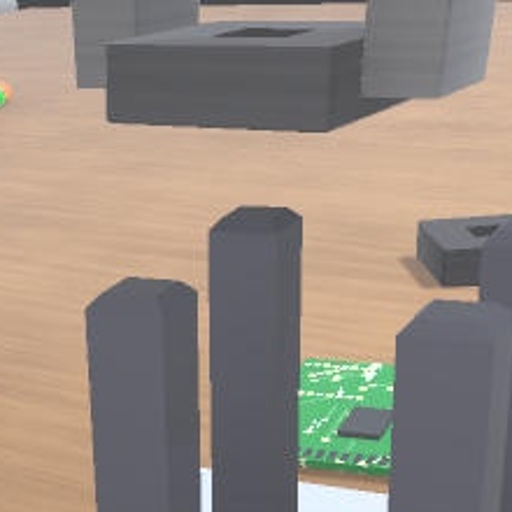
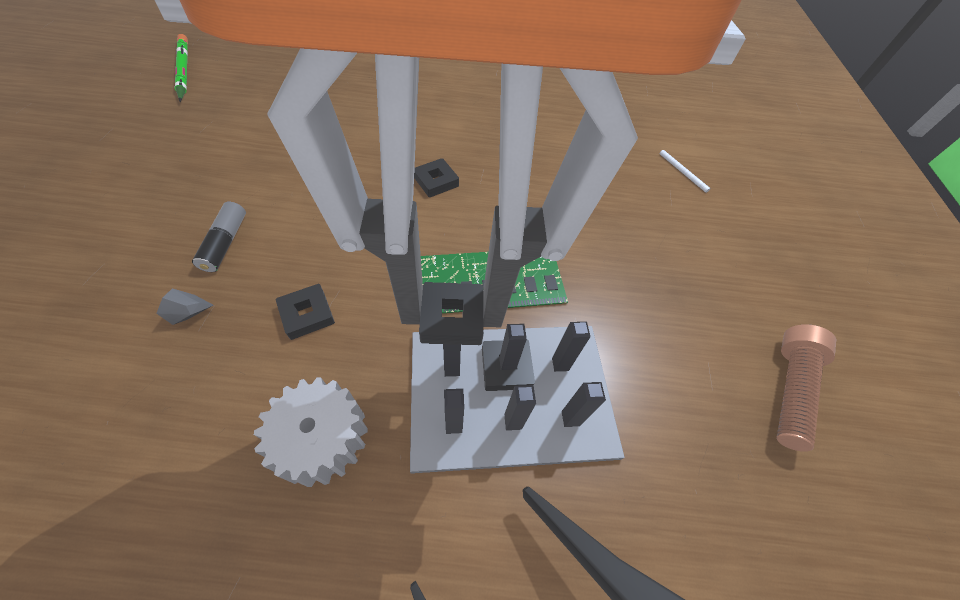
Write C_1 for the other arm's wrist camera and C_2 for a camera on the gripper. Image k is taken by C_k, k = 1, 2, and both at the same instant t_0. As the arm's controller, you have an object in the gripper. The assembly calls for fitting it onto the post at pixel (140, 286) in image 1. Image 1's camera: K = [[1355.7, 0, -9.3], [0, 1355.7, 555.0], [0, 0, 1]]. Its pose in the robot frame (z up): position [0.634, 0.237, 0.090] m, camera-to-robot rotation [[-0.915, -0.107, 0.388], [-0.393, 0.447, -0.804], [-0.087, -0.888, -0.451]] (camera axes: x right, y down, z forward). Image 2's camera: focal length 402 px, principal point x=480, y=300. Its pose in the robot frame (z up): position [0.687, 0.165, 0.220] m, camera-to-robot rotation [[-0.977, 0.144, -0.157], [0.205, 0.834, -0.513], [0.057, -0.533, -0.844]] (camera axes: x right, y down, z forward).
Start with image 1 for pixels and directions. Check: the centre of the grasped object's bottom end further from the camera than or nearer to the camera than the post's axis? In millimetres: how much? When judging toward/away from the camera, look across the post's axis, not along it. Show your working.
Image 1: leading end at x=262, y=110, post at x=140, y=286
Image 2: leading end at x=452, y=318, post at x=454, y=397
Let g be the gap along the axis, d the offset away from image 1's camera, and s the offset to the right in image 1
s ≈ 13.1 mm
In image 1 it looks 18.9 mm out along the axis: 0.96 g + 0.28 d - 0.01 s = 18.9
In image 2 it looks 34.4 mm out along the axis: 0.32 g + 0.85 d + 0.41 s = 34.4
Solving: g = 11.1 mm, d = 30.0 mm
So: 30.0 mm further

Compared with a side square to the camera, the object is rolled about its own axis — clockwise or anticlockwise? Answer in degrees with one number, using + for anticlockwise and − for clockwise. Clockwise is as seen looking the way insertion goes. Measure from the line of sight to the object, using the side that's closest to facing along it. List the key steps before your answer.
Across its leading end, its midline runs from x=158, y=106 to x=375, y=115
Square to the camera, that would run from x=144, y=113 to x=383, y=107
So it's rolled about 25° clockwise
So: -25

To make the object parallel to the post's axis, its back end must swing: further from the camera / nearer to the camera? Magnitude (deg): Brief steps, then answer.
Leading end at x=262, y=110
10 mm back along its center line: x=265, y=17
If it were straight, that would be at x=262, y=17
The difference has a component of 0.3 px further from the camera
At about 1.06 px/mm, that's 0.3 / 1.06 = 0.3 mm
Its back end leans asin(0.3 / 10) = 2° that way, so its leading end points nearer to the camera
So: 2° nearer

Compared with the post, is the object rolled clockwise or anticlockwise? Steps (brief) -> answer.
Across its leading end, its midline runs from x=158, y=106 to x=375, y=115
Matched to the post, that would run from x=155, y=107 to x=378, y=113
So it's rolled about 4° clockwise
So: Clockwise

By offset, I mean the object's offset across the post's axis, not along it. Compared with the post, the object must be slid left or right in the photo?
Left

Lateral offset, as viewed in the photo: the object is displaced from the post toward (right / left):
Right

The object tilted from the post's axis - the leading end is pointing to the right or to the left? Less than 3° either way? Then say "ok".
ok

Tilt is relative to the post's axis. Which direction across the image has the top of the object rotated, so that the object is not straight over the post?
Right
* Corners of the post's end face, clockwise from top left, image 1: x=102, y=292, x=127, y=276, x=179, y=280, x=155, y=296
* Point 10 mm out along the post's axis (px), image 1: x=137, y=185
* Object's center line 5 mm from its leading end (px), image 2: x=452, y=312
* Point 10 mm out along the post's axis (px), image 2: x=454, y=389
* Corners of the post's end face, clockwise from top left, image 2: x=447, y=391, x=460, y=390, x=461, y=403, x=447, y=404
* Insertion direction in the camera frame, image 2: [-0.06, 0.53, 0.84]
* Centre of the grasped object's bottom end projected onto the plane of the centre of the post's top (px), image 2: x=452, y=330
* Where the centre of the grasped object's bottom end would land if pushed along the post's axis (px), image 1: x=261, y=209

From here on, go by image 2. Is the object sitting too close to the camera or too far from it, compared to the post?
Too far

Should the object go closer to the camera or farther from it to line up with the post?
Closer
